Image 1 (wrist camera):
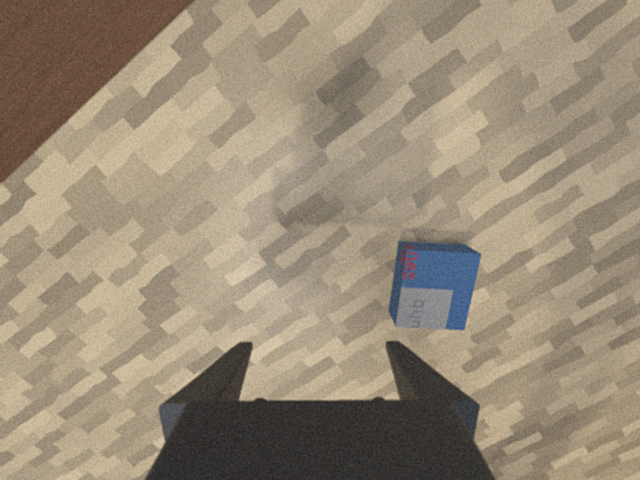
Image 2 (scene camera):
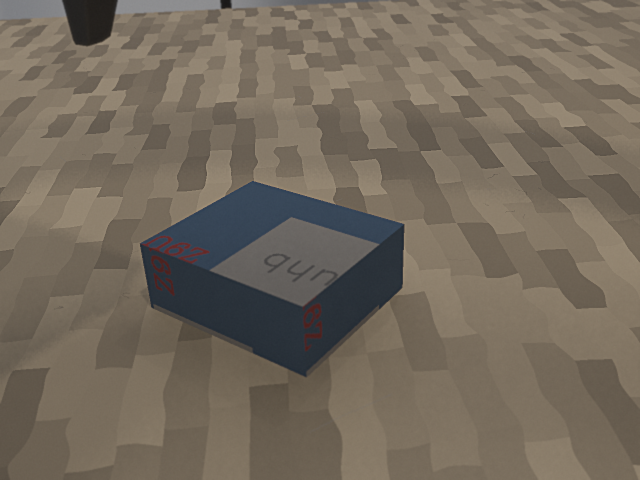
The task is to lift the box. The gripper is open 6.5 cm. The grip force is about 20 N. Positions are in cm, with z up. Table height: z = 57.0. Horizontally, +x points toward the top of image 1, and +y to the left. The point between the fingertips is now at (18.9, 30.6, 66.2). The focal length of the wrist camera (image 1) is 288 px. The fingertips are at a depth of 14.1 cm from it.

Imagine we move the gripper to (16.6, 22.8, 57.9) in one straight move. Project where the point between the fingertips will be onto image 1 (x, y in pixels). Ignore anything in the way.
(417, 304)

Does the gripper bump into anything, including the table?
Yes

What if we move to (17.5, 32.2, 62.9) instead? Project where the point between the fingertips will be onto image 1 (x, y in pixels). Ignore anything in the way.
(292, 331)

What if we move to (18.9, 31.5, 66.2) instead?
(300, 344)

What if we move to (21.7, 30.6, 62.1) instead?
(319, 263)

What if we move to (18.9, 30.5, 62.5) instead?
(320, 307)
